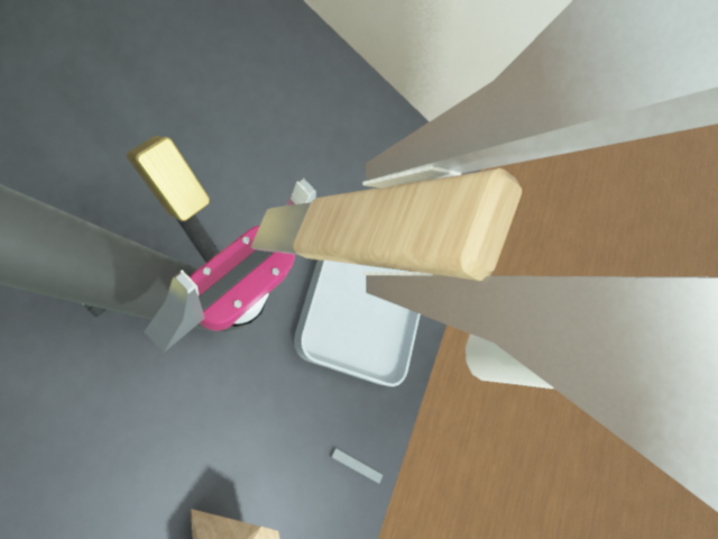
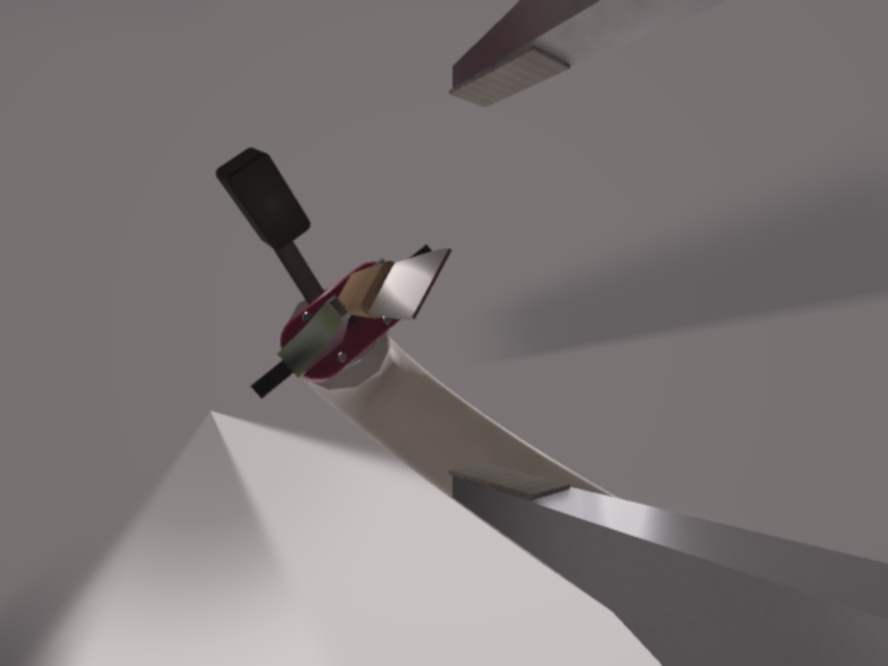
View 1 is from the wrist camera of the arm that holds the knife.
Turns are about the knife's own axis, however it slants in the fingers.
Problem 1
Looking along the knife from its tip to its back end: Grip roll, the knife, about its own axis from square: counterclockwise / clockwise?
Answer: Counterclockwise
